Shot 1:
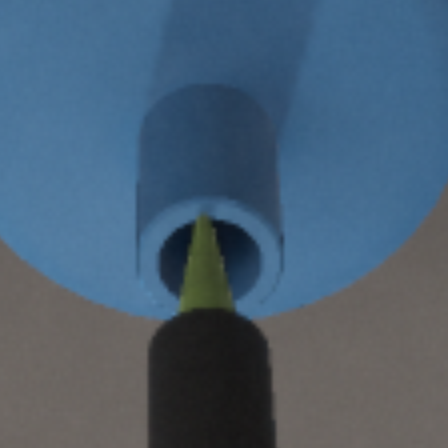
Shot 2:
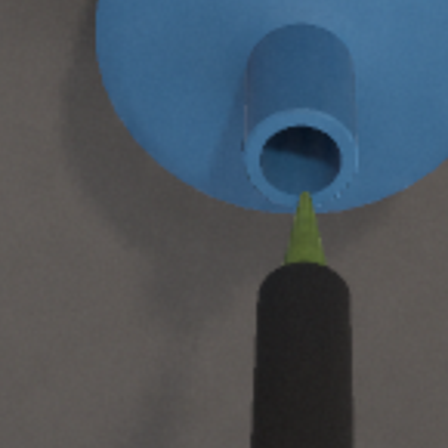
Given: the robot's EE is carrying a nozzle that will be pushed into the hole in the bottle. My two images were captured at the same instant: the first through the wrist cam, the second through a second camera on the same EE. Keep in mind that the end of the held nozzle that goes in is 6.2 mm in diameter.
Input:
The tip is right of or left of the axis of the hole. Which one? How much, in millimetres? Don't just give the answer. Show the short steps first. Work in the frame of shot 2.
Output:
Tip at (305, 196), hole at (300, 161)
Gap along the axis ≈ 0.2 mm
Pushed straight in, it lands at (305, 195)
Its miss has a component of 4.6 px right
Scale that way ≈ 8.73 px/mm
Offset = 4.6 / 8.73 = 0.5 mm
Answer: Right, 0.5 mm
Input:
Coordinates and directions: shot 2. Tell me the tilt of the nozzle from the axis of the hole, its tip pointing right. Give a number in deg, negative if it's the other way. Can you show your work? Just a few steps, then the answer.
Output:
Tip at (305, 196)
30 mm back along its center line: (303, 352)
If it were straight, that would be at (306, 354)
The difference has a component of 3.0 px left
At about 9.74 px/mm, that's 3.0 / 9.74 = 0.3 mm
Its back end leans asin(0.3 / 30) = 1° that way, so its tip points right
Answer: +1
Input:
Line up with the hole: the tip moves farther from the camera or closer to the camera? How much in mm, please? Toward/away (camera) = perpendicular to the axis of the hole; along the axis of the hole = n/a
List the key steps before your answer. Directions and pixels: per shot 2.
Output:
Shot 2: tip at (305, 196), hole at (300, 161)
Shot 1: tip at (203, 219), hole at (209, 263)
Let g be the gap along the axis, d the offset away from shot 2's camera, and s the offset to the right in shot 2
s ≈ 0.5 mm
In shot 2 it looks 4.1 mm out along the axis: 0.52 g + 0.85 d = 4.1
In shot 1 it looks -3.8 mm out along the axis: 0.55 g - 0.84 d - 0.01 s = -3.8
Solving: g = 0.2 mm, d = 4.7 mm
Answer: Closer, 4.7 mm
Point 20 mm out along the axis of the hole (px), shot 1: (212, 396)
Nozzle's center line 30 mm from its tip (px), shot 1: (211, 427)
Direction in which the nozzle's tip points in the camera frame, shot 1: [-0.02, -0.62, 0.79]
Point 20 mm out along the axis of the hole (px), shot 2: (300, 260)
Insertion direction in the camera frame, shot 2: [0.01, -0.60, 0.80]
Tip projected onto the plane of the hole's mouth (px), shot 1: (203, 218)
